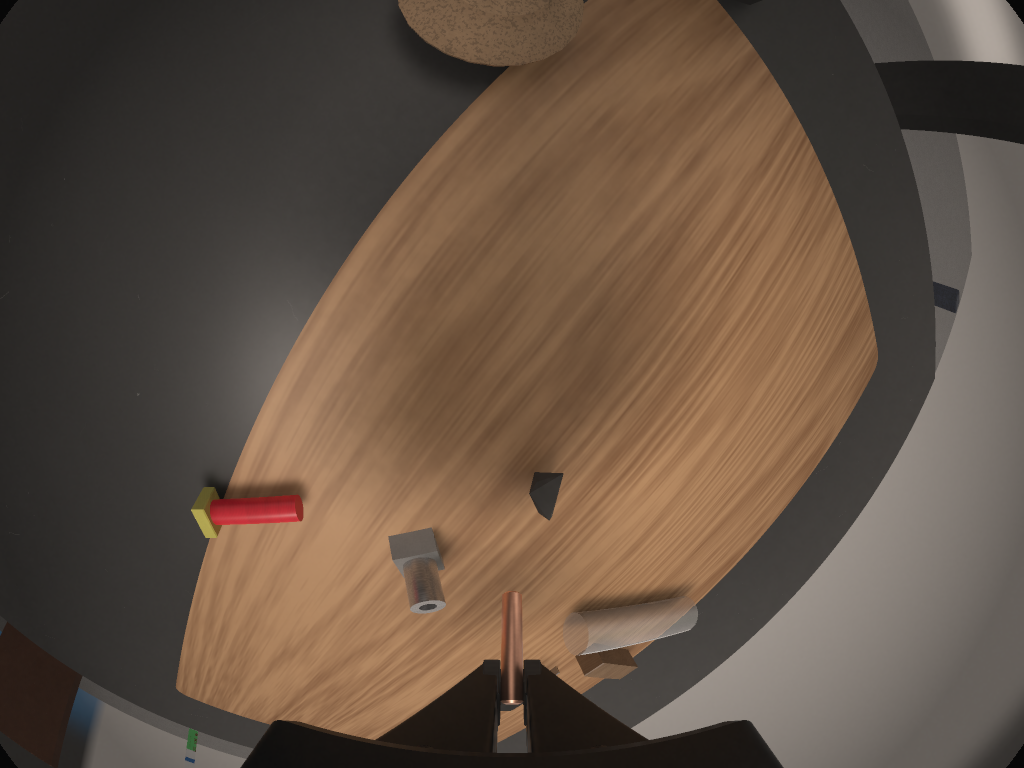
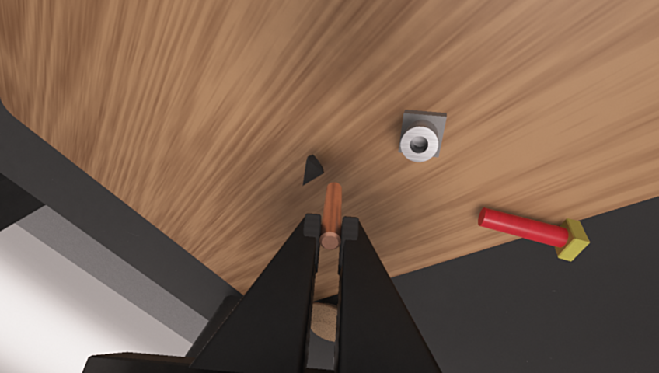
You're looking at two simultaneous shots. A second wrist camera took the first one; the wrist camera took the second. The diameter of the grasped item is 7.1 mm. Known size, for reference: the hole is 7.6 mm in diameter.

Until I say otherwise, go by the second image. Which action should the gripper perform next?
Swing the grasped item's rear end 17 degrees to the left and 3 degrees toward the top of the picture, pivoting on its tip. Shift the grasped item 34.2 mm to the right and 20.6 mm toward the top of the picture. Then slide it straight in.
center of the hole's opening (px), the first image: (428, 607)
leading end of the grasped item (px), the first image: (512, 593)
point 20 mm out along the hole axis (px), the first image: (438, 651)
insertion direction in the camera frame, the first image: [-0.29, -0.60, 0.74]
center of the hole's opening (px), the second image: (418, 144)
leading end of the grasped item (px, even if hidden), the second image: (334, 188)
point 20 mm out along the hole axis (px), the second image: (415, 157)
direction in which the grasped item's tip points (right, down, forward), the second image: [0.05, -0.43, 0.90]
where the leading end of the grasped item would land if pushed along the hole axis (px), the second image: (341, 180)
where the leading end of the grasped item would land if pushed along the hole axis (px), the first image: (503, 568)

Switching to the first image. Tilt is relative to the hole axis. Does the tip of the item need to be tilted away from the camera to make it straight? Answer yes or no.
no

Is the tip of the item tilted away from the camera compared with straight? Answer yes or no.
yes
